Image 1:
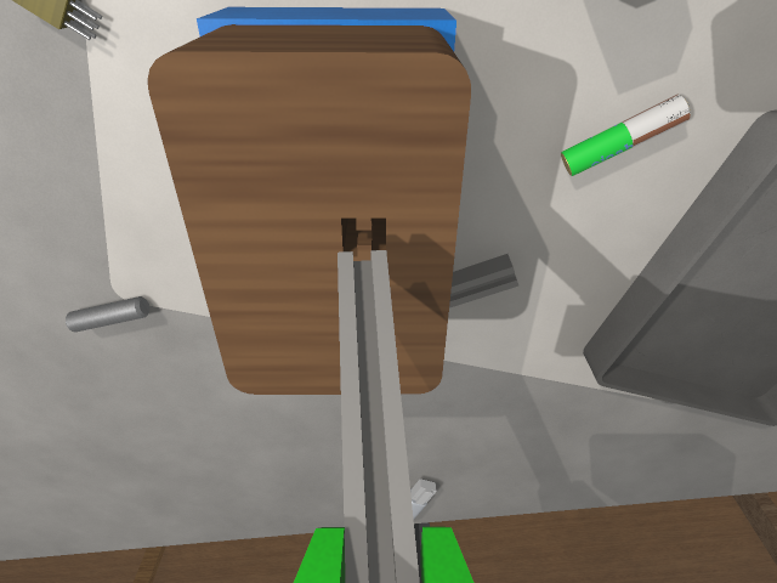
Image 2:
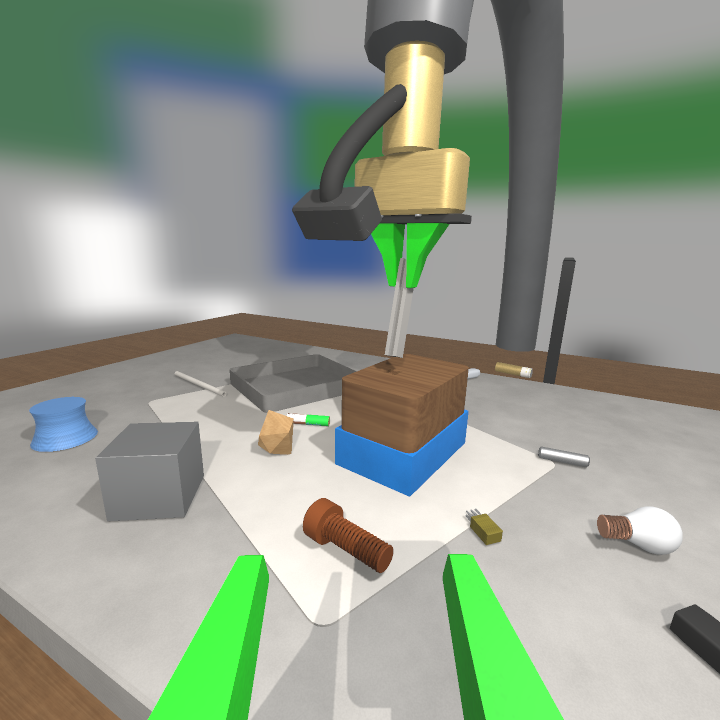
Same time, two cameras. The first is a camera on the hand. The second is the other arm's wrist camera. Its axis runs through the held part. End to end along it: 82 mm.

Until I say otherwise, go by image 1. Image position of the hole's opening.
[364, 237]
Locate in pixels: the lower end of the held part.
[362, 266]
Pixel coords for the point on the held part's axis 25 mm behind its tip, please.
[368, 361]
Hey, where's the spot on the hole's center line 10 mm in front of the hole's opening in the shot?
[362, 258]
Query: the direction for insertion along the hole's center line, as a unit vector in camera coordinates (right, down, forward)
[-0.01, -0.59, 0.81]
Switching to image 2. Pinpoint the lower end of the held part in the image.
[393, 356]
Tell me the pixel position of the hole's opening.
[392, 371]
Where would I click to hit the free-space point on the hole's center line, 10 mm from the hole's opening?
[393, 360]
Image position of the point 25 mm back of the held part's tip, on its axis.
[398, 326]
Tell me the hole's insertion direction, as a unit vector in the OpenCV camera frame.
[-0.02, 0.96, 0.28]
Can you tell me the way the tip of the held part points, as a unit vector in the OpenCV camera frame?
[-0.16, 0.99, -0.03]
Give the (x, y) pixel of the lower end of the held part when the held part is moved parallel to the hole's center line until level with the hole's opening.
[392, 371]
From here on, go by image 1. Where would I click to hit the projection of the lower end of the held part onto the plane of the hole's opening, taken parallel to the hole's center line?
[364, 237]
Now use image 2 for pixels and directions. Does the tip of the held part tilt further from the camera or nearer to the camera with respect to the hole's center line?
Nearer
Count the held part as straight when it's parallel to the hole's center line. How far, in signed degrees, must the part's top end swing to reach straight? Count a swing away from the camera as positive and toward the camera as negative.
-19°
